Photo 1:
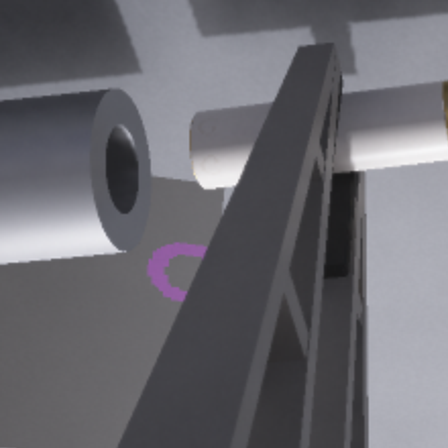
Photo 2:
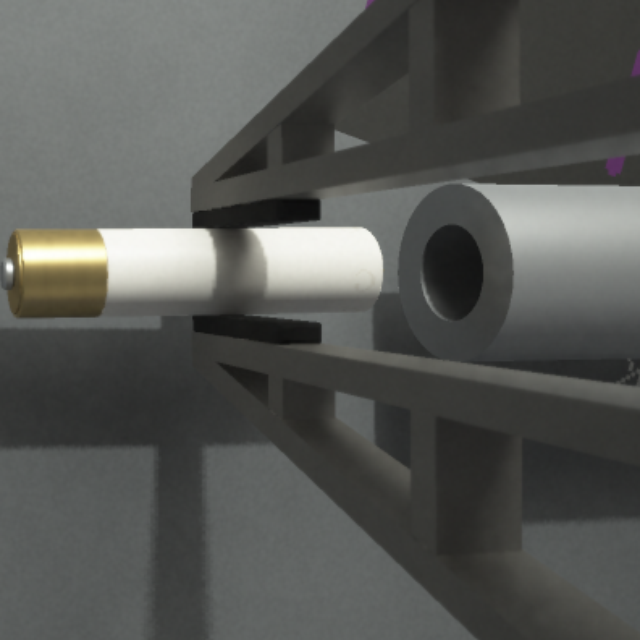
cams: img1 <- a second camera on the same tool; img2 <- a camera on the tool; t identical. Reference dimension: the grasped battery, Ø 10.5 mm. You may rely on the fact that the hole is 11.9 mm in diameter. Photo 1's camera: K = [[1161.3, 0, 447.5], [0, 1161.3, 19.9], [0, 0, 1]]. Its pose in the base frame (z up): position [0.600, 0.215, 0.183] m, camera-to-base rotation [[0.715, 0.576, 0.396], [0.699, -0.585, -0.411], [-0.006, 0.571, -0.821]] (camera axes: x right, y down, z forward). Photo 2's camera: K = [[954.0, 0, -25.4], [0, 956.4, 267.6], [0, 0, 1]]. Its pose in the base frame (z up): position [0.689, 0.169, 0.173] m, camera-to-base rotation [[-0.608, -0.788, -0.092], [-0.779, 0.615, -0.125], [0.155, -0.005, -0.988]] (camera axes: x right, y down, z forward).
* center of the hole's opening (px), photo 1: (122, 169)
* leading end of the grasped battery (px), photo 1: (200, 150)
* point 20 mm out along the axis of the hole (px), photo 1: (269, 154)
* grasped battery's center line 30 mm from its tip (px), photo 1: (419, 123)
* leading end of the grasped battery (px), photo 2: (362, 269)
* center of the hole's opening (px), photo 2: (450, 272)
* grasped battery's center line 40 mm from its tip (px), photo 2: (46, 273)
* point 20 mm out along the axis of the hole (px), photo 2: (298, 273)
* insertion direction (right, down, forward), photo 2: [0.99, 0.00, 0.15]
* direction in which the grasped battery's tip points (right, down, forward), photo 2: [0.99, -0.01, 0.13]
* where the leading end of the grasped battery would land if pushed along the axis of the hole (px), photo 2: (436, 269)
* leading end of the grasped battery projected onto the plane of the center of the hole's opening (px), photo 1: (128, 157)

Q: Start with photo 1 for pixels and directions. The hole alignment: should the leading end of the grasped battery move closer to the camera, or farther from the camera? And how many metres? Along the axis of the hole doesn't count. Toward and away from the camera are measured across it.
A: closer, 0.002 m

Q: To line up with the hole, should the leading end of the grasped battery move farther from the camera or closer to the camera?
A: closer

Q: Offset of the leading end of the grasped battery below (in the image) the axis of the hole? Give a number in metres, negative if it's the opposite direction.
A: -0.002

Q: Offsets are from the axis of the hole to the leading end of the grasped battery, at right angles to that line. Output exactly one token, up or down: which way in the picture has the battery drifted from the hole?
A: up

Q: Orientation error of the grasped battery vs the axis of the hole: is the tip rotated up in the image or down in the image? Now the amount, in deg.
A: down, 1 degree

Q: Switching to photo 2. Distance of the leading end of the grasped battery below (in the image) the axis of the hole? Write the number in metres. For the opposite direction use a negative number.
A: 0.000

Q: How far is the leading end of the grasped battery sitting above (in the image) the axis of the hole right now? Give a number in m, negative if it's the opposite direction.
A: 0.000
